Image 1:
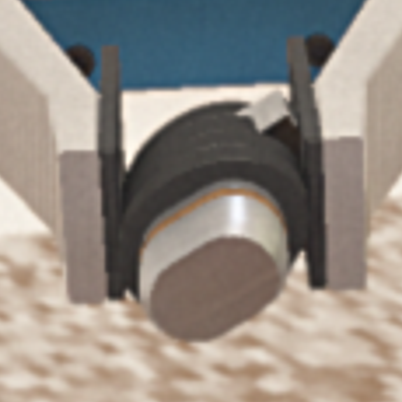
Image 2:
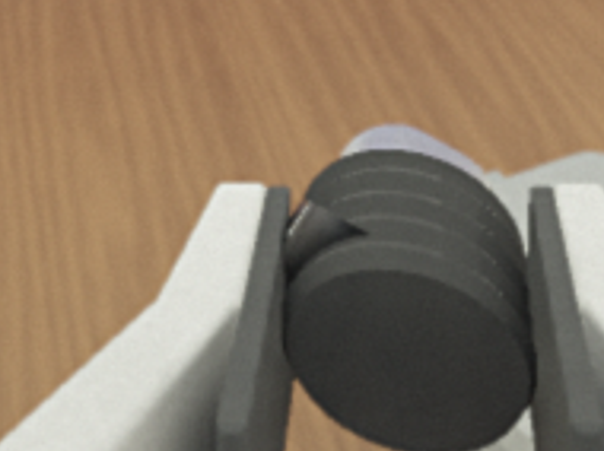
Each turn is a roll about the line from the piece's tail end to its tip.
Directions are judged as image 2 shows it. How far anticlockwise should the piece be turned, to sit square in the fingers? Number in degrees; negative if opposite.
31
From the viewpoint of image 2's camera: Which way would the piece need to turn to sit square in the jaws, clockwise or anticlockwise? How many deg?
31° anticlockwise
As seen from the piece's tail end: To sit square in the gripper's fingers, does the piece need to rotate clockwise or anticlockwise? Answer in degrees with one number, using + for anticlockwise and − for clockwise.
31
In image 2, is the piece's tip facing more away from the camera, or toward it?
Away
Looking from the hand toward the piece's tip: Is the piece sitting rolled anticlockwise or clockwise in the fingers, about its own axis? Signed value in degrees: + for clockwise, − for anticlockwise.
31
